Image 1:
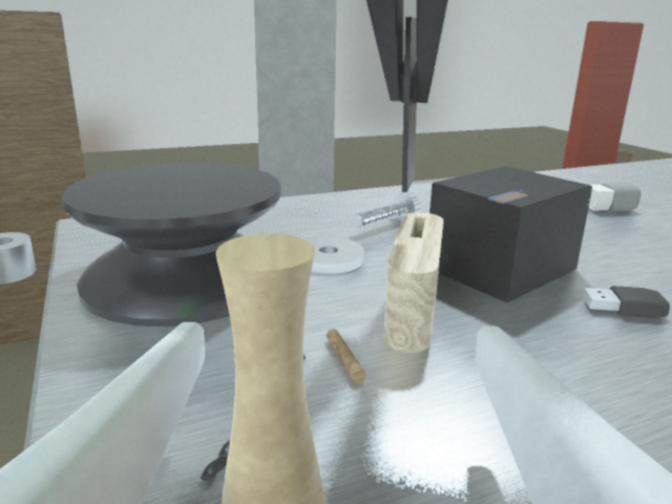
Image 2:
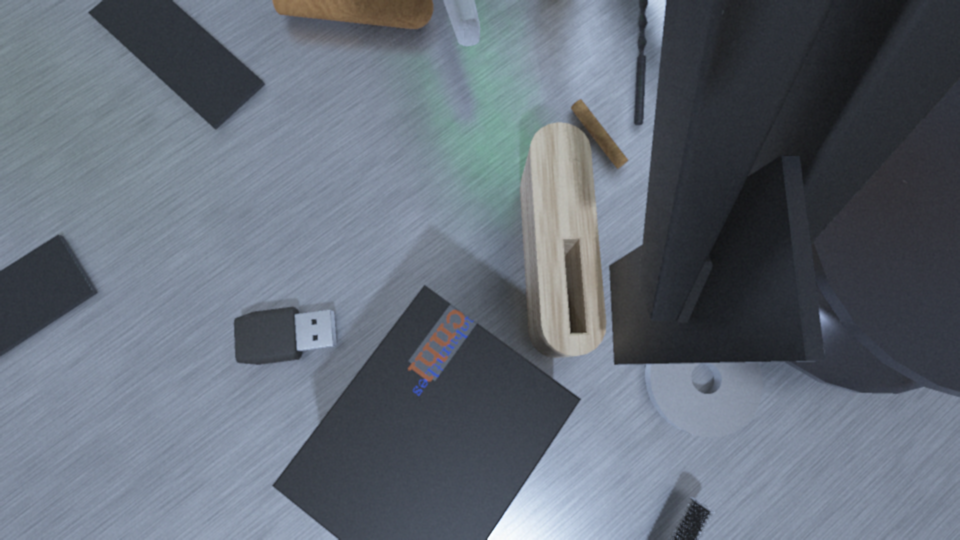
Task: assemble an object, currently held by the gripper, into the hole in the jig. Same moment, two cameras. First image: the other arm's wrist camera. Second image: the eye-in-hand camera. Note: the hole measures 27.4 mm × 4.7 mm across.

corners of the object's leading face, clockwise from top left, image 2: (608, 265), (617, 265), (622, 364), (613, 364)
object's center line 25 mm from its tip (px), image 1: (409, 129)
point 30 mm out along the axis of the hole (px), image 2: (601, 263)
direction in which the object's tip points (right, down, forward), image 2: [-0.06, 0.19, 0.98]
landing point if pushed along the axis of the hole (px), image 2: (600, 319)
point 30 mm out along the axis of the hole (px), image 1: (423, 158)
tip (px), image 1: (408, 185)
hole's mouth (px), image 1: (418, 226)
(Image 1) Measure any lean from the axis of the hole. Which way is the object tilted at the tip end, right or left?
Right
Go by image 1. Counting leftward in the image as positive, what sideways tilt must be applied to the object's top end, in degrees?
-2°
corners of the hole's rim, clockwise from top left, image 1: (415, 216), (425, 217), (421, 237), (410, 236)
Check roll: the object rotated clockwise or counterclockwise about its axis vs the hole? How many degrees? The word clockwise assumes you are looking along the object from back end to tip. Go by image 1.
2 deg clockwise
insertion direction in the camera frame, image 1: [-0.02, 0.93, 0.36]
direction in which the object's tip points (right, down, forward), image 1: [0.02, 0.94, 0.35]
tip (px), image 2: (615, 314)
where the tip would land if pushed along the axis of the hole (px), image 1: (406, 217)
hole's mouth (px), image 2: (575, 285)
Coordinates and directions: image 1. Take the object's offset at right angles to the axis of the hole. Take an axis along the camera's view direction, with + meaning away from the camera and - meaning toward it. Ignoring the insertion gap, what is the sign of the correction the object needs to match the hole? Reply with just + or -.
-
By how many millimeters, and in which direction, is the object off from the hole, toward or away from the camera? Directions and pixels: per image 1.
11 mm away from the camera
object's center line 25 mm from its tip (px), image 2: (654, 301)
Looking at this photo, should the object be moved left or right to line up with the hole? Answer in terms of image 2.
It should be moved left.
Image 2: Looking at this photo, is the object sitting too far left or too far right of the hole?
It's sitting too far right.
